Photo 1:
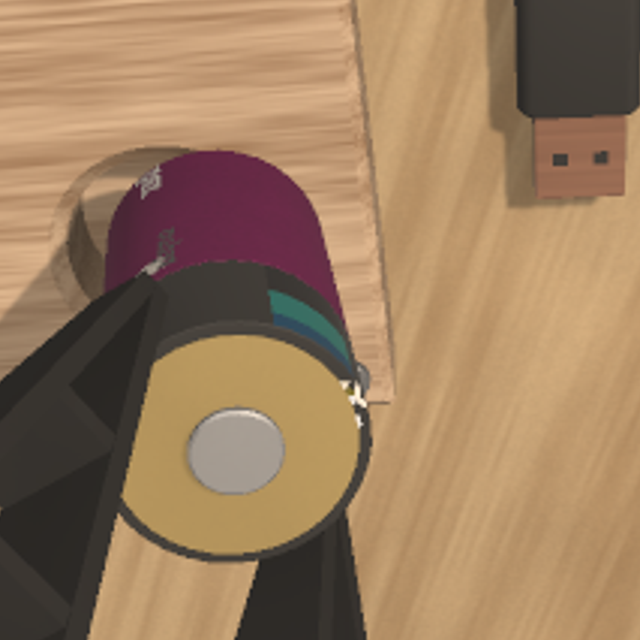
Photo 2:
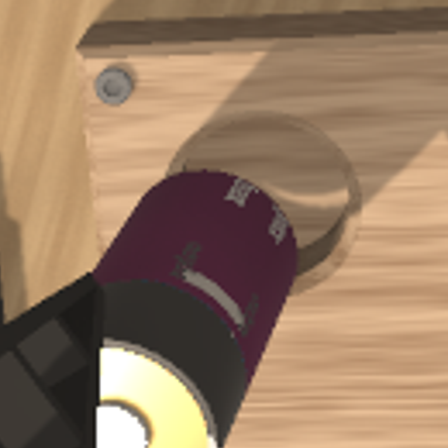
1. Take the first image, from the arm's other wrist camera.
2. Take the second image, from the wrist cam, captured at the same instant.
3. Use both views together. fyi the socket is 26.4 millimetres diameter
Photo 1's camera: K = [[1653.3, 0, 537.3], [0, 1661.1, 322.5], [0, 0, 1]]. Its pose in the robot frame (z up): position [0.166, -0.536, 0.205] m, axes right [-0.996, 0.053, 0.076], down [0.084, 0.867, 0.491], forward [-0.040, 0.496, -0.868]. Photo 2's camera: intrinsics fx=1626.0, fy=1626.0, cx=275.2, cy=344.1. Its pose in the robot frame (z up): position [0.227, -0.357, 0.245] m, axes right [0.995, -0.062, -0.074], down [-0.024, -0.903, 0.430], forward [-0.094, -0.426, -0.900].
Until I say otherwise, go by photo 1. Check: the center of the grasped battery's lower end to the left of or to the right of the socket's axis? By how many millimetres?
Right, 5.2 mm
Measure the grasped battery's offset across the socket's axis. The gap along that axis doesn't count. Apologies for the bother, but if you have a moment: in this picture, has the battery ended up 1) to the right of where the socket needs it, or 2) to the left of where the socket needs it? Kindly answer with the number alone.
1
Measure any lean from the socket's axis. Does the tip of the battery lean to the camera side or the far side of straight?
It leans to the far side, by 7°.
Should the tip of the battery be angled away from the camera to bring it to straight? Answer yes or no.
no
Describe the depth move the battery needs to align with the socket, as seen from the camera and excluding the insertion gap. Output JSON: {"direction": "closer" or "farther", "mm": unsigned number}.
{"direction": "farther", "mm": 5.9}
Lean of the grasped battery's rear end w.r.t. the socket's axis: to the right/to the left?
Right
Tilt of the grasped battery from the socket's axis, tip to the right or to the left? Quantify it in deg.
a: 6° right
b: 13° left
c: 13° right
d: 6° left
d
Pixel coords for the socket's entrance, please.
[171, 257]
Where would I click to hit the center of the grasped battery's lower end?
[216, 251]
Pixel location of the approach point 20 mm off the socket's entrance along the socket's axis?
[151, 336]
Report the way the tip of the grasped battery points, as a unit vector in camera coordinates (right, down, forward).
[-0.21, -0.41, 0.89]
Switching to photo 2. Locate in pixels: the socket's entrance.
[261, 207]
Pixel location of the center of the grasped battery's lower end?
[213, 249]
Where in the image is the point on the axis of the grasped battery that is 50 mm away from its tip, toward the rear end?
[115, 431]
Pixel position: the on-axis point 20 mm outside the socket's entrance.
[249, 258]
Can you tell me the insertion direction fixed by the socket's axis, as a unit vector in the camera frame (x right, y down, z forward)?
[0.07, -0.43, 0.90]
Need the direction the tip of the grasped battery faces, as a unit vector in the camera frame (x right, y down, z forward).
[0.21, -0.49, 0.84]
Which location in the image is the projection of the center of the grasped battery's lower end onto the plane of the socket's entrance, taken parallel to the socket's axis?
[218, 232]
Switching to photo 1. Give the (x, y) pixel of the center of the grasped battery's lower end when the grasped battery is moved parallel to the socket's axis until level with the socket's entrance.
[221, 226]
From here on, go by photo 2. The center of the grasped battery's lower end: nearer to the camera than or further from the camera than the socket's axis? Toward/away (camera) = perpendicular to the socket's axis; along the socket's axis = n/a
Further
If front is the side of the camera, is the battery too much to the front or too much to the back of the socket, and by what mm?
Too much to the back, 5.7 mm.
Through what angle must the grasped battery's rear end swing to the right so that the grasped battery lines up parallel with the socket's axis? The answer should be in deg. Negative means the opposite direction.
6
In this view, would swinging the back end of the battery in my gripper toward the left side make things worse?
Yes
